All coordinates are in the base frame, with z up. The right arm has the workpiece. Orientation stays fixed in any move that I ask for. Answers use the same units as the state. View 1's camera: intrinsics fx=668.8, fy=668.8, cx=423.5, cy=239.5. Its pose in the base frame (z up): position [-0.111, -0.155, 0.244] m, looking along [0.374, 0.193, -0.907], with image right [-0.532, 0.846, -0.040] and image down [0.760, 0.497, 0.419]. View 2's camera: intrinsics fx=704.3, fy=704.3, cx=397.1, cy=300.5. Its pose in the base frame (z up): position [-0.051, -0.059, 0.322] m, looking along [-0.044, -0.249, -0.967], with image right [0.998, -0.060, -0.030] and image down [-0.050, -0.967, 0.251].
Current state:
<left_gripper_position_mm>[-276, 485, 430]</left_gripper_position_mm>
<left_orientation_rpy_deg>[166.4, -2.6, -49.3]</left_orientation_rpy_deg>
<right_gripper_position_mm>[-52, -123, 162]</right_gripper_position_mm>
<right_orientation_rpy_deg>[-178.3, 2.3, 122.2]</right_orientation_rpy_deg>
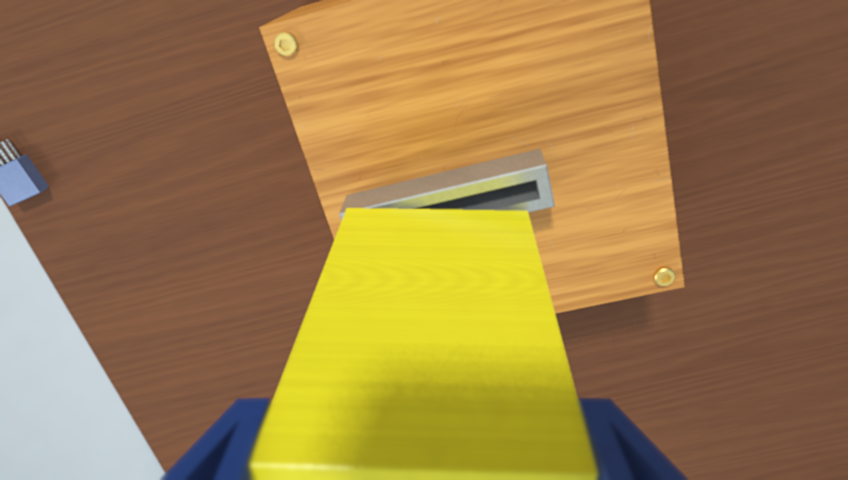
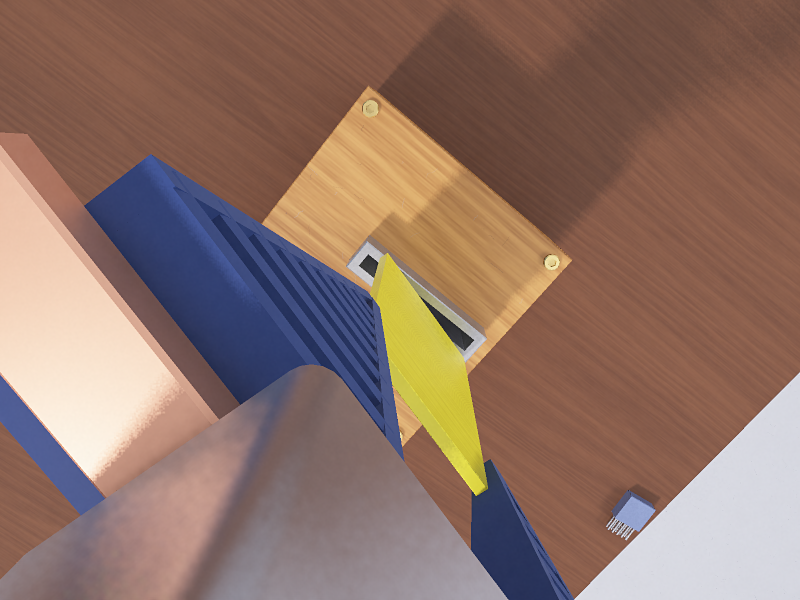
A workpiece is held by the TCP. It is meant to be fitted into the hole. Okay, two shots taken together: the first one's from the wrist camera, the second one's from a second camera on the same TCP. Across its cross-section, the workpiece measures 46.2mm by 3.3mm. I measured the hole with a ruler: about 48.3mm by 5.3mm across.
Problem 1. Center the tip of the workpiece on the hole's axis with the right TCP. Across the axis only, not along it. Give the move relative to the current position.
[-2, 2, 0]

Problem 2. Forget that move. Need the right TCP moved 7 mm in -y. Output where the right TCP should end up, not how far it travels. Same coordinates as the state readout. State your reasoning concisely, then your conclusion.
Now at [-52, -123, 162]
Move by [0, -7, 0]
x: -52 + 0 = -52
y: -123 - 7 = -130
z: 162 + 0 = 162
Answer: [-52, -130, 162]
